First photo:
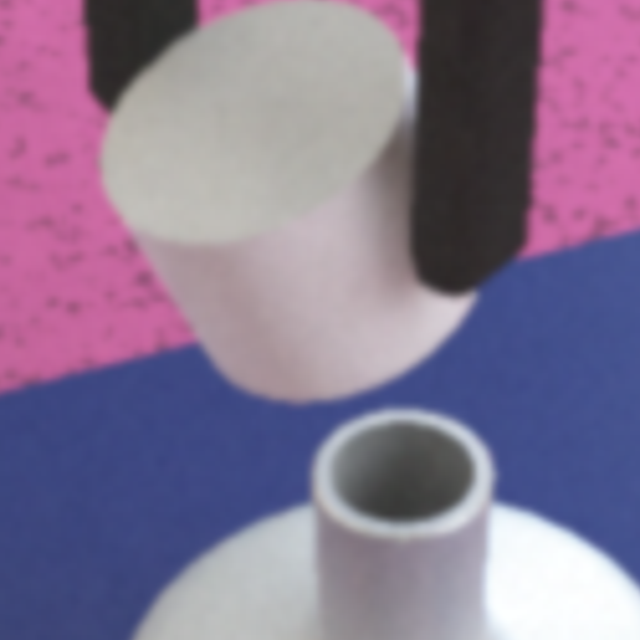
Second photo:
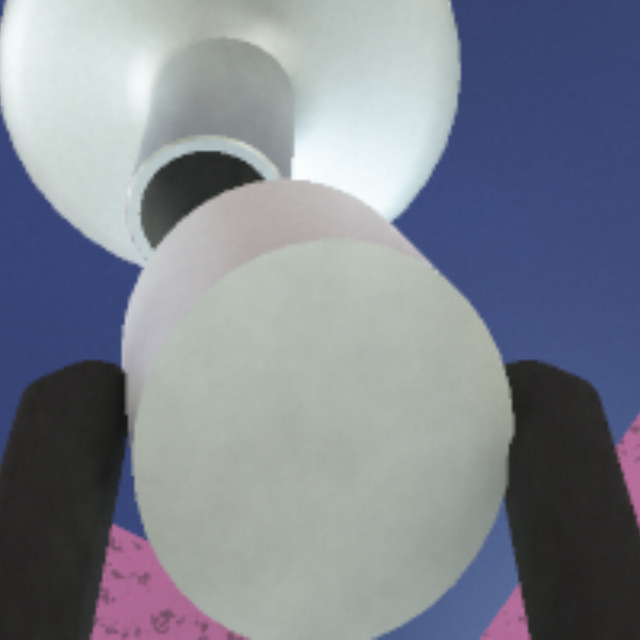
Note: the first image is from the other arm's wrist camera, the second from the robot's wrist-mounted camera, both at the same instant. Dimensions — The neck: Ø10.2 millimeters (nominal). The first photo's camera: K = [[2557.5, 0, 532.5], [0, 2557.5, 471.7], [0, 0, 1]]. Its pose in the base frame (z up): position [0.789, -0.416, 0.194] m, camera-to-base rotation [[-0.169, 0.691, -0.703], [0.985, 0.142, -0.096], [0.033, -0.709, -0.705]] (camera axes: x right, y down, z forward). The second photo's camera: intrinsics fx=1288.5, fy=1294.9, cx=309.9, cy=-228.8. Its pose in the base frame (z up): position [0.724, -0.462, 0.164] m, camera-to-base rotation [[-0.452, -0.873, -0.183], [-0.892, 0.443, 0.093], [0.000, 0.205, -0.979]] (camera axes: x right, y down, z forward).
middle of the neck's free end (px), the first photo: (402, 471)
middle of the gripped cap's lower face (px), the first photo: (343, 282)
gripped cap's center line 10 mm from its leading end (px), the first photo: (275, 158)
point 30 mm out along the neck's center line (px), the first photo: (401, 28)
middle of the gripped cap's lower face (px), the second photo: (280, 340)
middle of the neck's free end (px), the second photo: (208, 214)
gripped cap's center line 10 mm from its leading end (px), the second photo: (314, 412)
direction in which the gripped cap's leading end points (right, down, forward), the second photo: [-0.18, 0.10, 0.98]
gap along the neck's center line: 11 mm
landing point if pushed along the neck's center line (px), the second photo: (284, 224)
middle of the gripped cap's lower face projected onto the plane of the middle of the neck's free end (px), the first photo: (347, 429)
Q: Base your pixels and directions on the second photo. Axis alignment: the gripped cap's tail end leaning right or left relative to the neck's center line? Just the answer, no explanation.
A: right
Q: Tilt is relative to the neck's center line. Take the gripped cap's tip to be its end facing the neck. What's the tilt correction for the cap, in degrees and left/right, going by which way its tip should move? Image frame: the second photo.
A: 9° right
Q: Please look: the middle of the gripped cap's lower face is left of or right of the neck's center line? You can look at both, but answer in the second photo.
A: right
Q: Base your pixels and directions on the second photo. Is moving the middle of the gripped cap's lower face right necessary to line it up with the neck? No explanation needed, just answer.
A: no
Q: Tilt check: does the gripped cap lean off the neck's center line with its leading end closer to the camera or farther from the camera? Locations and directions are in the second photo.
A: farther
